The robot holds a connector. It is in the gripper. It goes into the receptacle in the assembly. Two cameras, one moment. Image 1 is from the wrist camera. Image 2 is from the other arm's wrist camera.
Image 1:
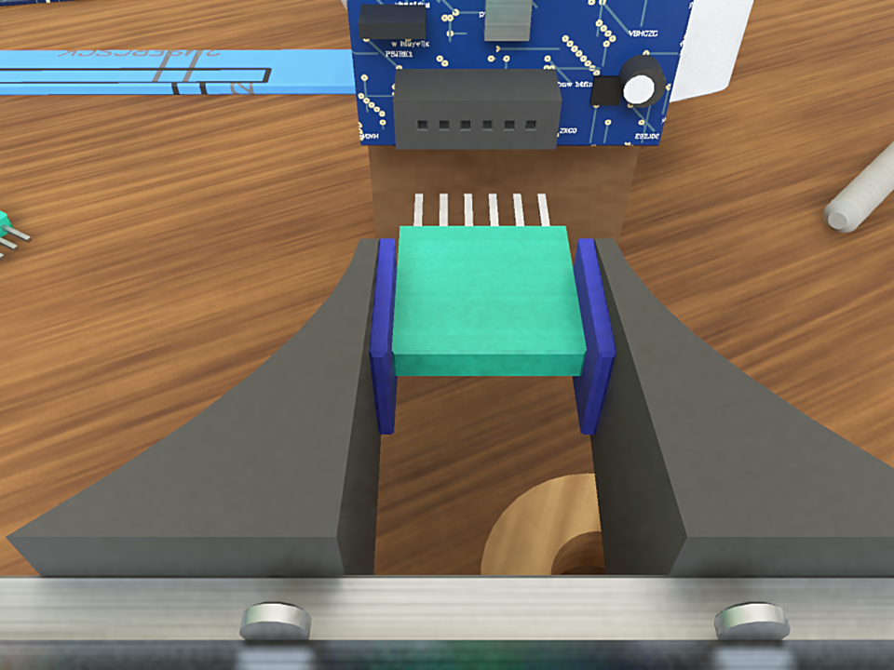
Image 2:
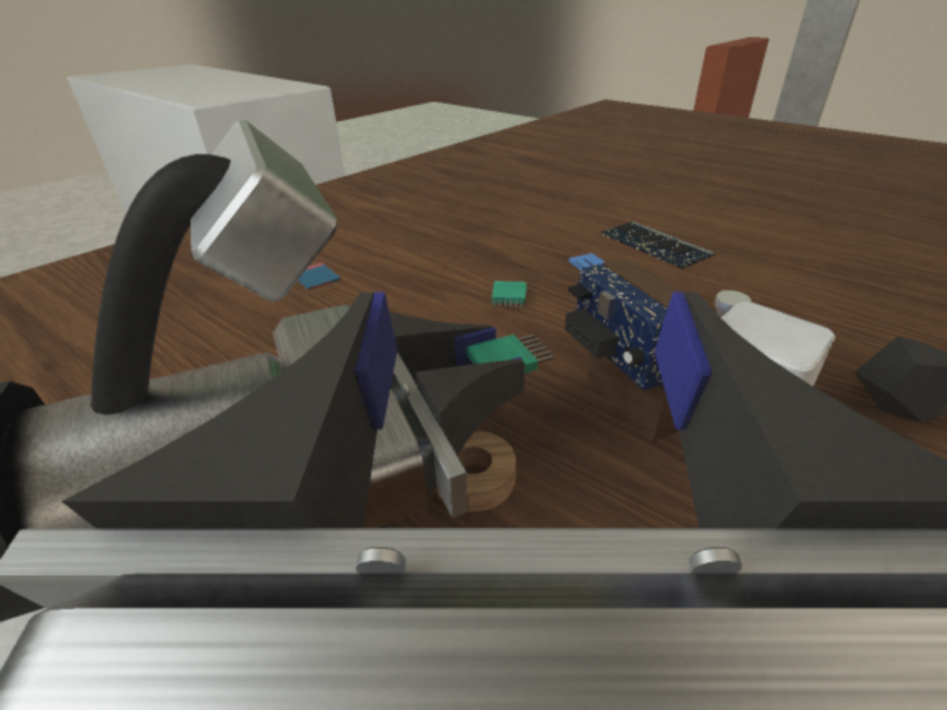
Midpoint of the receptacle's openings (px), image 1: (476, 125)
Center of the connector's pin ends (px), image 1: (480, 197)
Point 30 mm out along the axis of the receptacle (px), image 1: (482, 247)
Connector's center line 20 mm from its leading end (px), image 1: (485, 294)
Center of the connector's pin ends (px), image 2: (544, 346)
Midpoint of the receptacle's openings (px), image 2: (580, 335)
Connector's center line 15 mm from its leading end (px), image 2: (513, 354)
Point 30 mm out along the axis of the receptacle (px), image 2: (521, 352)
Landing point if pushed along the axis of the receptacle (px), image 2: (580, 335)
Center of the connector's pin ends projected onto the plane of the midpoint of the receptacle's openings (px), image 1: (476, 125)
